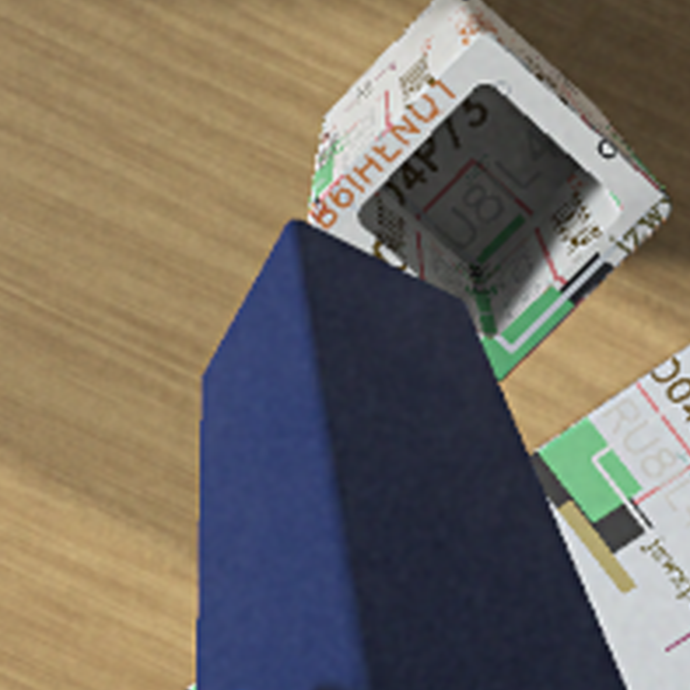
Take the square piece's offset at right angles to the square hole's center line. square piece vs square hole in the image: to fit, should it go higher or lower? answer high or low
high

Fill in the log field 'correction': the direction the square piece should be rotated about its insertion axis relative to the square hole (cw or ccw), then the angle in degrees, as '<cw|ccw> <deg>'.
cw 14

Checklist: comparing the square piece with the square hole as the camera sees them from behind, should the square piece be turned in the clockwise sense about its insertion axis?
Yes

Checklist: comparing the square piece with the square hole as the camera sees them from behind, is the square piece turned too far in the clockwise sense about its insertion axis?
No

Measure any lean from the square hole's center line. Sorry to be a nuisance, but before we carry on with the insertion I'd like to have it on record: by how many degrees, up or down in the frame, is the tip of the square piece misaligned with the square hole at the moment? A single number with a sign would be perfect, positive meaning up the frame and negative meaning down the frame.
+4°

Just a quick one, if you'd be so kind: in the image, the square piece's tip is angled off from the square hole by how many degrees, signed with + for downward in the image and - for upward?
-4°

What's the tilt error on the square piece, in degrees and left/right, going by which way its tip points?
5° left

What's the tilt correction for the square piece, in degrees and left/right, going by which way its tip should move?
5° right

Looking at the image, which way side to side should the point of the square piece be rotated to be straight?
Right

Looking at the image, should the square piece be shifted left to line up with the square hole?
No

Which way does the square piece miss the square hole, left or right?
left

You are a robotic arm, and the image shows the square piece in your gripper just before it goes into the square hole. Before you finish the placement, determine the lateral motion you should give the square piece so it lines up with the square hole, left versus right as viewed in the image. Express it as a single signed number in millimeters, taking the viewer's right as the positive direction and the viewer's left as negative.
+14.0 mm
